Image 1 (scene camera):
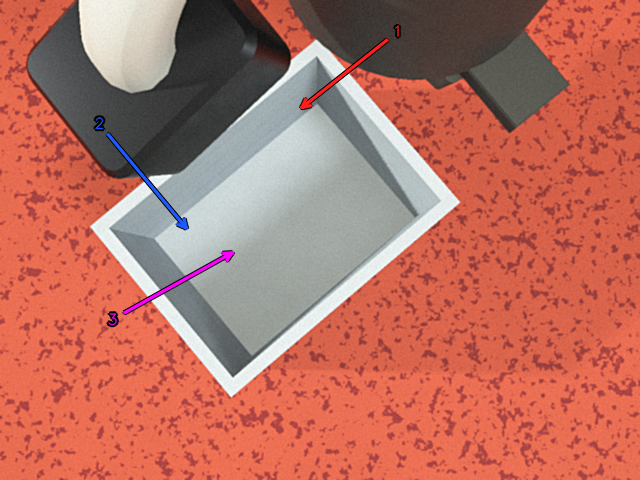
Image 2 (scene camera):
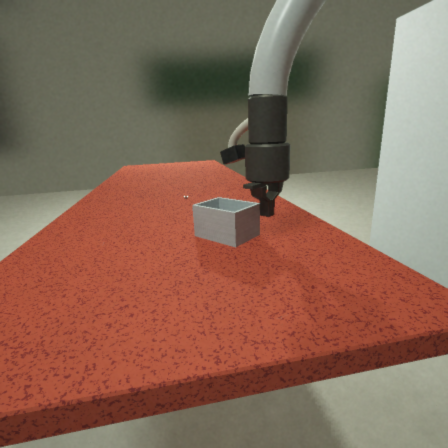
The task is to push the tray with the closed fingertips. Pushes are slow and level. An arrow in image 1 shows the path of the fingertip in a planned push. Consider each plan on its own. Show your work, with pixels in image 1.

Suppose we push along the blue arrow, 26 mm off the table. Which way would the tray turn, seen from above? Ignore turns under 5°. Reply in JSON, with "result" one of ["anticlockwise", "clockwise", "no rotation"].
Center of mass: (281, 223)
Path: (108, 134) to (186, 227)
Looking along the push, its line passes 27 mm right of the center of mass.
Pushing on the right turns it counterclockwise.
Answer: {"result": "anticlockwise"}

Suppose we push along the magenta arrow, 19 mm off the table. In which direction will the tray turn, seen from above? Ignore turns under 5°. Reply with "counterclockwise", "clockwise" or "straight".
Center of mass: (281, 223)
Path: (124, 312) to (232, 252)
The line of the push goes through the center of mass.
That leaves almost no lever to turn it.
Answer: straight
